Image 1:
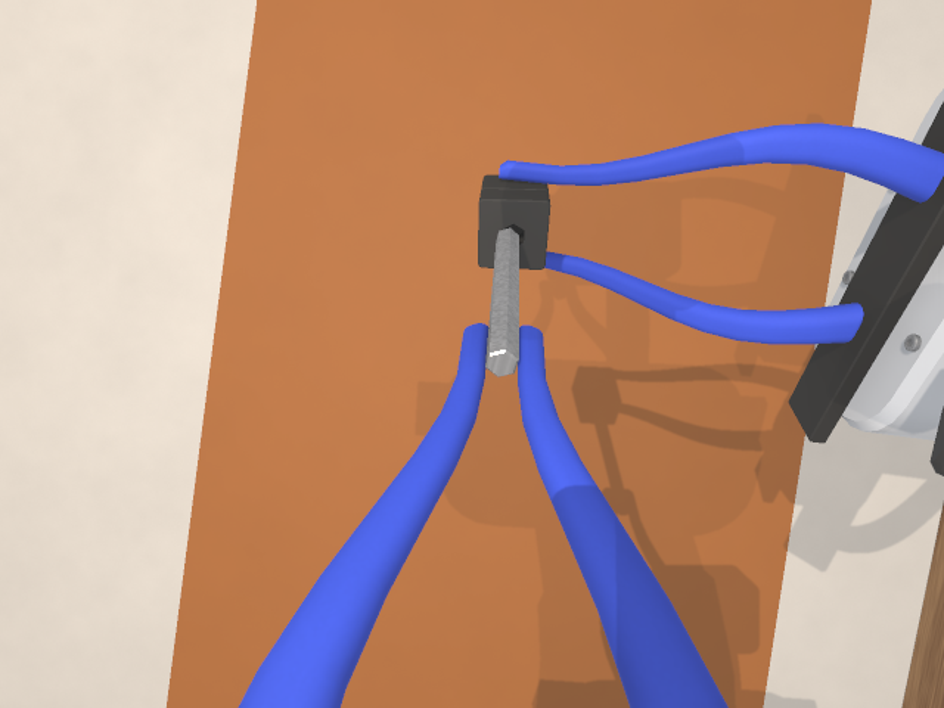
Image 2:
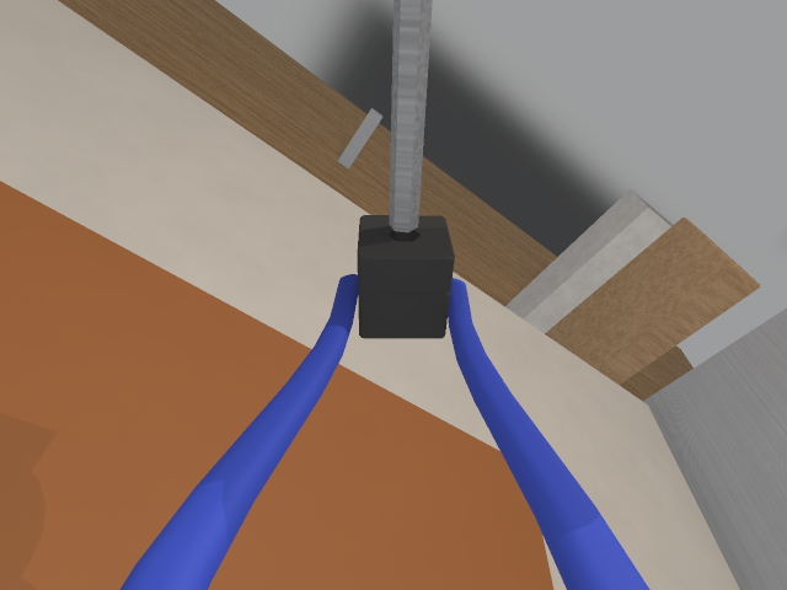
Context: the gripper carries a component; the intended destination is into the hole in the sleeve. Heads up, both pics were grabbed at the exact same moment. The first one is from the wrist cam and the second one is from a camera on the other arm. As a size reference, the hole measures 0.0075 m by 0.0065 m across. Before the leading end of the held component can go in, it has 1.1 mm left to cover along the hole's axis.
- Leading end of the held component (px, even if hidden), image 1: [507, 238]
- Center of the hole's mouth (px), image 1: [512, 236]
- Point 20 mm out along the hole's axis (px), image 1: [512, 266]
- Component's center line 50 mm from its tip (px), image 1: [503, 330]
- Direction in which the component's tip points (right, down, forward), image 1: [0.07, -0.56, 0.82]
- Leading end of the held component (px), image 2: [403, 227]
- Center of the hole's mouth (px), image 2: [404, 234]
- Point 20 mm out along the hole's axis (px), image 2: [408, 148]
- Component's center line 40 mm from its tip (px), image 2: [411, 29]
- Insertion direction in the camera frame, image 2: [-0.02, 0.80, 0.59]
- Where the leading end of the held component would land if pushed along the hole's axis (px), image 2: [403, 231]
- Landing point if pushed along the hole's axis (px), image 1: [507, 236]

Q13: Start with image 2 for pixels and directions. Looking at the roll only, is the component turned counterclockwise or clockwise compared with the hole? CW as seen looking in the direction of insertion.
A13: Clockwise

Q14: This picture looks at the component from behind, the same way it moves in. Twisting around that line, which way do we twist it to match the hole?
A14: Counterclockwise.

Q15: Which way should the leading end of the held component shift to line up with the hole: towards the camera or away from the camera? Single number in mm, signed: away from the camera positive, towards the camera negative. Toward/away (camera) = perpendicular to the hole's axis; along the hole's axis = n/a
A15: -1.5

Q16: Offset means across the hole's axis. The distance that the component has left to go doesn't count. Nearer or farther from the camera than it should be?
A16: farther

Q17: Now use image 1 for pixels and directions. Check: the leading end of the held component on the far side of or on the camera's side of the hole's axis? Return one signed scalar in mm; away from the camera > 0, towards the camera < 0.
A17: 0.2

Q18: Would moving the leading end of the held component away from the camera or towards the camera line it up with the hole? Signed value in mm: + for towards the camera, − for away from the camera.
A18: 0.2
